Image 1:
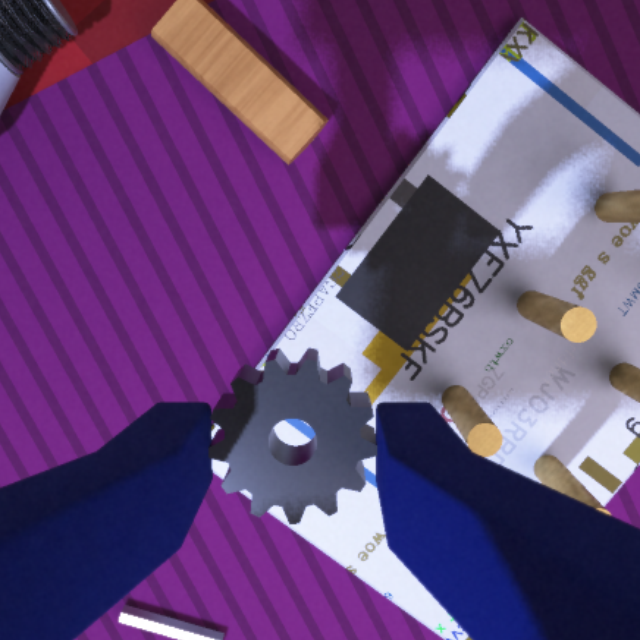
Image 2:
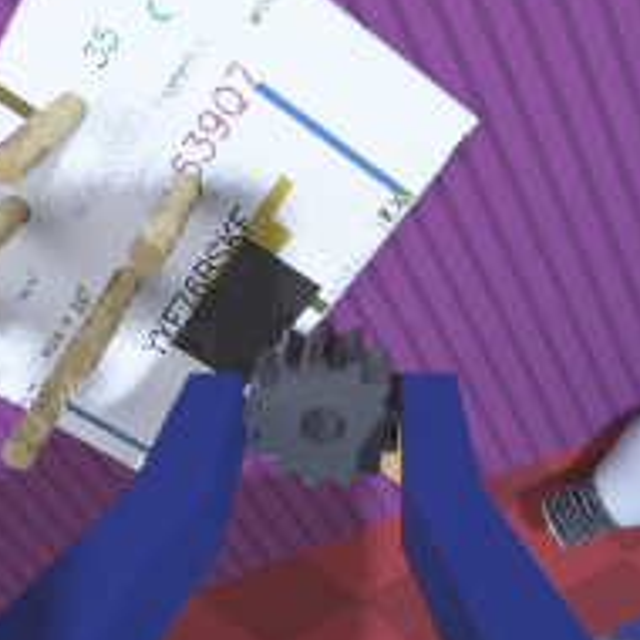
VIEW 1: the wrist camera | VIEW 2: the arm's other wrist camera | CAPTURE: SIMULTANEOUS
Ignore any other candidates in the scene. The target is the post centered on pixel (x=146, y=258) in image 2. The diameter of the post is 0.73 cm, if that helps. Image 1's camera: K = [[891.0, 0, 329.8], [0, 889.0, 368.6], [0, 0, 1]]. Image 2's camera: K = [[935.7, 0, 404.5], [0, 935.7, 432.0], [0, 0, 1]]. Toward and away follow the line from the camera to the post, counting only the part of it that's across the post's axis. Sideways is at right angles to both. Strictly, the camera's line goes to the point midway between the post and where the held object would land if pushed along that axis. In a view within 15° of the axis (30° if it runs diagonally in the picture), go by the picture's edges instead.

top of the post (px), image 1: (485, 440)
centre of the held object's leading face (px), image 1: (295, 424)
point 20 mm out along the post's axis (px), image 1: (503, 466)
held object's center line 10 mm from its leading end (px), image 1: (293, 438)
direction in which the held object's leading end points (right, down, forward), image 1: [0.00, -0.17, 0.99]
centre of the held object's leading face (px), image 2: (327, 387)
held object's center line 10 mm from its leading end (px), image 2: (323, 417)
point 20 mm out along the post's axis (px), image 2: (120, 302)
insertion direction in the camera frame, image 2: [0.00, -0.55, 0.83]
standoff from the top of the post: 31.8 mm
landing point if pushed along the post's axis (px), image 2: (338, 307)
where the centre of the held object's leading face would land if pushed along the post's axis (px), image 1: (301, 388)
